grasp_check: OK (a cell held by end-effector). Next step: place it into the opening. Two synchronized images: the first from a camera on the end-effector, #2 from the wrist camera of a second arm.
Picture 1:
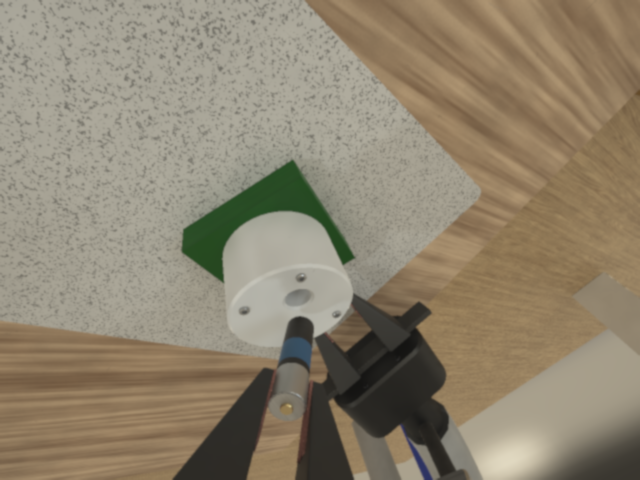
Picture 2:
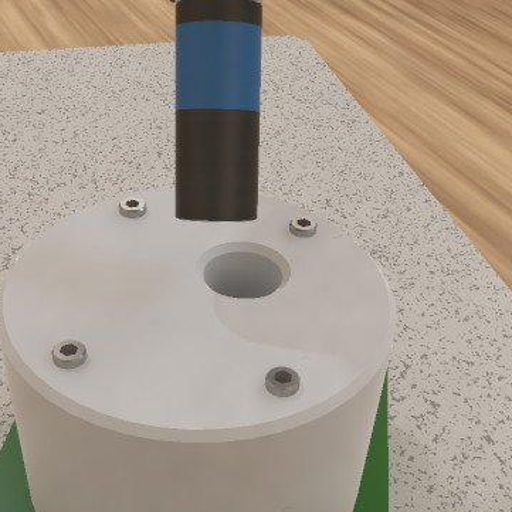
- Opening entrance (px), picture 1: x=298, y=299
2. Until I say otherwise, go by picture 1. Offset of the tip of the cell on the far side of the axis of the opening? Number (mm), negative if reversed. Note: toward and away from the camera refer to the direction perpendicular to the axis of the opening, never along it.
5.8
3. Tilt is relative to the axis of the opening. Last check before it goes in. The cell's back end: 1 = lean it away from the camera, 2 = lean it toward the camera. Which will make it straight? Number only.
1
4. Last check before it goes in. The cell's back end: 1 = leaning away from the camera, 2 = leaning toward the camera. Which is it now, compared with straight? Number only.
2
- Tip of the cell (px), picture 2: x=216, y=219
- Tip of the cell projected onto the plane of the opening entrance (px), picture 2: x=214, y=279
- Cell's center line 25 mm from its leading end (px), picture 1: x=295, y=360
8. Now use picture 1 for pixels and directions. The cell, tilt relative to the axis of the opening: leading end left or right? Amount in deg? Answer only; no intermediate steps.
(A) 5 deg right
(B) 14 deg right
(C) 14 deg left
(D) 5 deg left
B
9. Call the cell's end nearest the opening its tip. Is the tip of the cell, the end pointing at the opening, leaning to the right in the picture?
Yes
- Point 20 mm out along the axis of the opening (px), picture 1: x=307, y=331
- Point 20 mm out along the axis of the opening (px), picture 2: x=249, y=174
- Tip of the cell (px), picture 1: x=300, y=327
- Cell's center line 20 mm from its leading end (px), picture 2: x=217, y=99
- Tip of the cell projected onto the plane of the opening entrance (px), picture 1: x=295, y=307
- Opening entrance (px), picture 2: x=243, y=268
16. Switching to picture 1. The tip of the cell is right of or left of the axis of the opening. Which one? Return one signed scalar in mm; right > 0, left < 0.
-3.0
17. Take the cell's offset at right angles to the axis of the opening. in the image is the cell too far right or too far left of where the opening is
too far left
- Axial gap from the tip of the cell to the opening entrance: 13.2 mm
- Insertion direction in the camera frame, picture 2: [-0.04, 0.75, 0.67]
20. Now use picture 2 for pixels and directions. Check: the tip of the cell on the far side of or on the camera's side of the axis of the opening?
Camera's side
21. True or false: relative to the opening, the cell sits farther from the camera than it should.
False
